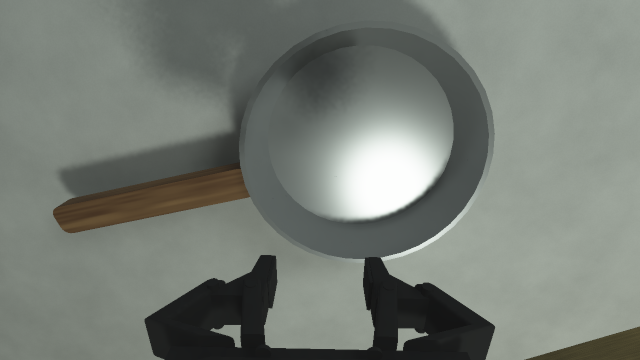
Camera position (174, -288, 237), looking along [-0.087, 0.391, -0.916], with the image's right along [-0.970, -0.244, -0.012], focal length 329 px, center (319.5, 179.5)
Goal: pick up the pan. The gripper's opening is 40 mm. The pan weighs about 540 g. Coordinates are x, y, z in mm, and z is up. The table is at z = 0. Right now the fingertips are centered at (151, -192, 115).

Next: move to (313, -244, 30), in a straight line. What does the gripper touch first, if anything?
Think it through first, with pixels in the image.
Path of the gripper's tip: (320, 269) to (79, 51)
Height above the table: 115 mm to 30 mm
Nothing is in the way.
Answer: Nothing

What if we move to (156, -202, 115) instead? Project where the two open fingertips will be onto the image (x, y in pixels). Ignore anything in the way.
(270, 247) and (359, 249)

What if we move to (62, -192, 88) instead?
(439, 270) and (511, 271)

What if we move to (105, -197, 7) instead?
(356, 184) and (408, 185)

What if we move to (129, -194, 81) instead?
(325, 234) and (397, 235)

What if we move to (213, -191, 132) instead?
(118, 267) and (219, 269)

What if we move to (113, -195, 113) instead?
(357, 277) and (442, 279)

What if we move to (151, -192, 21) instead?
(294, 184) and (349, 185)

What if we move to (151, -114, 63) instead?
(265, 307) and (322, 309)
